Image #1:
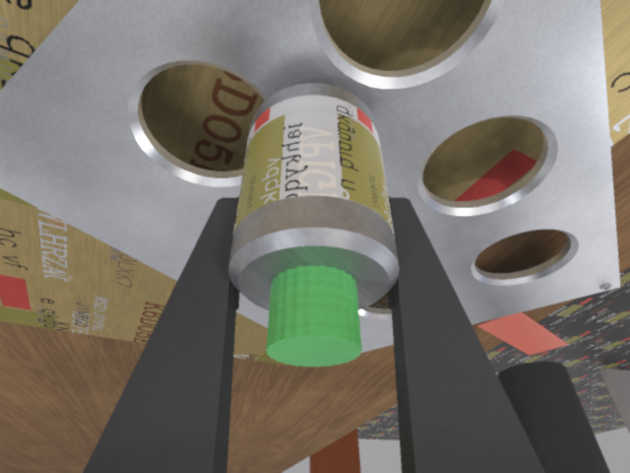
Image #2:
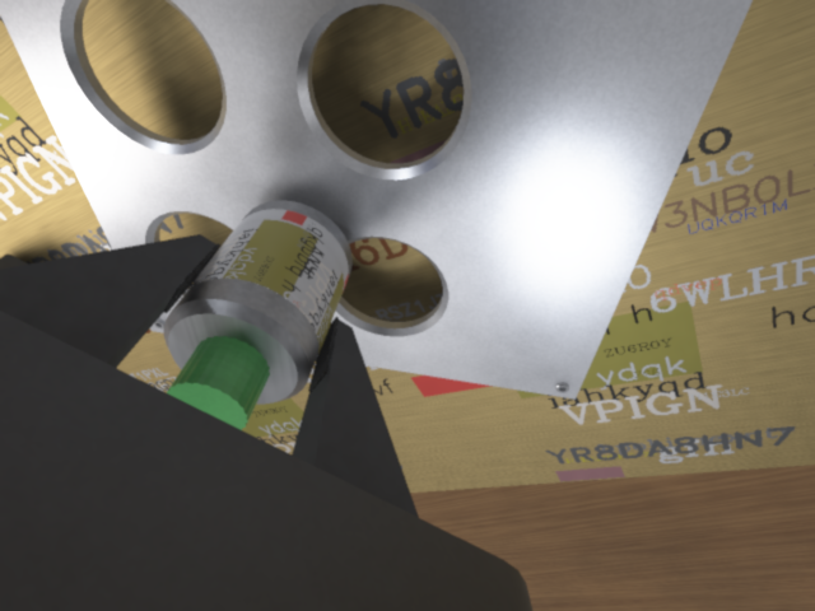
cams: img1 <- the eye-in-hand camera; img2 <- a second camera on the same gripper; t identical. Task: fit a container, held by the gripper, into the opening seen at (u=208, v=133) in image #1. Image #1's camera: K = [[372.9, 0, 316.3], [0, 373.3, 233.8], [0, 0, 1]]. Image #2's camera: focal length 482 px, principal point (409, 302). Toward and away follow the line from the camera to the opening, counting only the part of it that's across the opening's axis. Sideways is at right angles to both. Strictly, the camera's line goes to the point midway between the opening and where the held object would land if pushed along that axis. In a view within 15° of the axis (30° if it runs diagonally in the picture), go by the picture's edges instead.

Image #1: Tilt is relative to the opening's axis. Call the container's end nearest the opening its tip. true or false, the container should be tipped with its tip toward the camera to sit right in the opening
false
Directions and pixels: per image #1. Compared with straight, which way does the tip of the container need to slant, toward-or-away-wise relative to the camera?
Away from the camera
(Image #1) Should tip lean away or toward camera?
away
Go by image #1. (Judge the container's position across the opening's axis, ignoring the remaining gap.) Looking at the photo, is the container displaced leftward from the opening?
No
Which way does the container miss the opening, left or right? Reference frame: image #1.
right
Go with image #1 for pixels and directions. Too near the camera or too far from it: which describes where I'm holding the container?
Too near the camera.
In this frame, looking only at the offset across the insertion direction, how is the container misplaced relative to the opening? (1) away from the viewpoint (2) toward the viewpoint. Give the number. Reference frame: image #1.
2
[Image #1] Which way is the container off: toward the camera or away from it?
Toward the camera, 7.3 mm.
